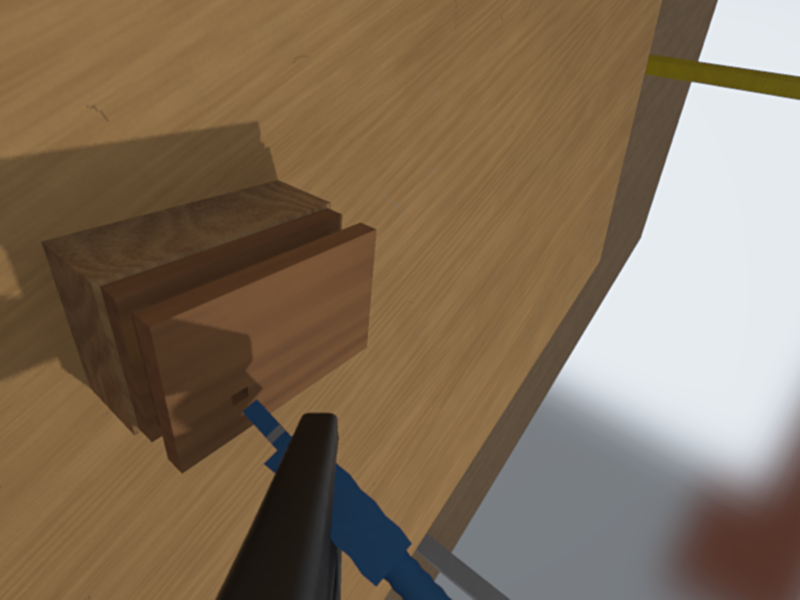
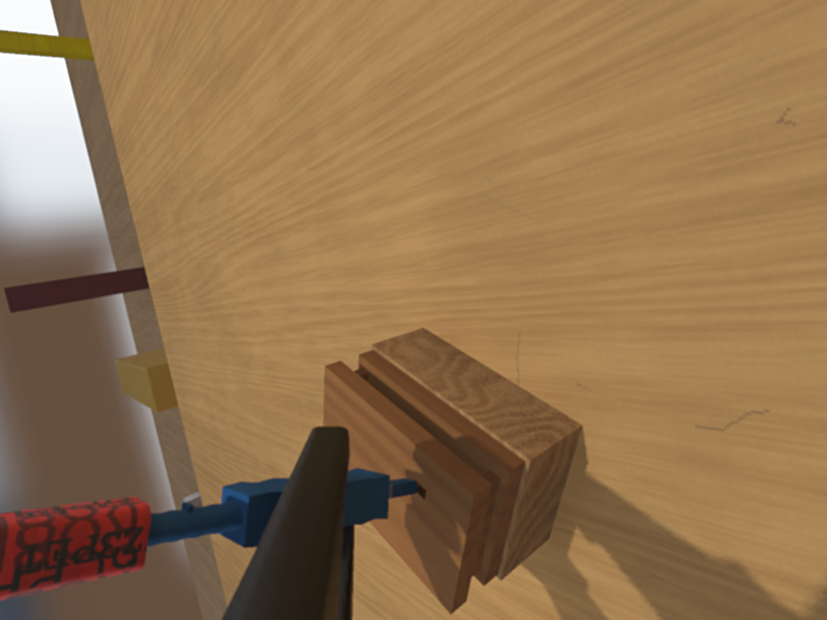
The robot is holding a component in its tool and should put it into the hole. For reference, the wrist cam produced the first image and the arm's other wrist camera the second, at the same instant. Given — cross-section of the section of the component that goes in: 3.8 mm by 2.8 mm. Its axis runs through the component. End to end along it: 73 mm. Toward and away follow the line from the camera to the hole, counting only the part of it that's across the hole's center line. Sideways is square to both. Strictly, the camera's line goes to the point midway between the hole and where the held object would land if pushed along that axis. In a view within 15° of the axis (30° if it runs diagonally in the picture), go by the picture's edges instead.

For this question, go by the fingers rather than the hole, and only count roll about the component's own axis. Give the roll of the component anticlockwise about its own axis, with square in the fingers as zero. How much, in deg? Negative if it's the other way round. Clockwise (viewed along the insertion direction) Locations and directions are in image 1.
28
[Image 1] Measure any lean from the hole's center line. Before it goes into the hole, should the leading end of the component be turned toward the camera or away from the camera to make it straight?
away
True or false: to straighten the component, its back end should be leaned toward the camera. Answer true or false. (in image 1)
true
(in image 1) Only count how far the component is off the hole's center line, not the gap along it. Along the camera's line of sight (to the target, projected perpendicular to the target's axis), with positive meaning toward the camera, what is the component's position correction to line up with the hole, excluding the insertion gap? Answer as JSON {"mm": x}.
{"mm": 2}
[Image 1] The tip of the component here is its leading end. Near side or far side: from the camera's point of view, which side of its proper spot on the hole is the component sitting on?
Far side
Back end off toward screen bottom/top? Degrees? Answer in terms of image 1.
Toward screen bottom, 8°
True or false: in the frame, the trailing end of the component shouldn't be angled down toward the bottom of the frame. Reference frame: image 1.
True
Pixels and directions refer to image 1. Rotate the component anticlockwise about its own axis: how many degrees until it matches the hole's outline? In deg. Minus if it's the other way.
-27
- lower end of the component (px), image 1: (250, 406)
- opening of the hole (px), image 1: (240, 396)
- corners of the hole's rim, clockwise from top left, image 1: (231, 396), (247, 386), (248, 396), (232, 406)
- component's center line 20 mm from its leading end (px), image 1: (315, 476)
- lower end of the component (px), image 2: (410, 485)
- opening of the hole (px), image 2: (419, 489)
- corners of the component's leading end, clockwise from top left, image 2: (405, 477), (417, 480), (416, 493), (404, 490)
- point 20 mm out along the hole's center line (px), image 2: (346, 534)
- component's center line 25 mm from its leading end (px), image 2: (317, 501)
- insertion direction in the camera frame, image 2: [0.76, -0.20, 0.62]
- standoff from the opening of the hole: 2 mm
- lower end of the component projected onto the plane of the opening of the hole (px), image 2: (418, 481)
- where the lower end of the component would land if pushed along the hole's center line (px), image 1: (244, 400)
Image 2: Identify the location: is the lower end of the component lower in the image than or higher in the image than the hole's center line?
higher
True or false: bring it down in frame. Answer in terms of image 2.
True
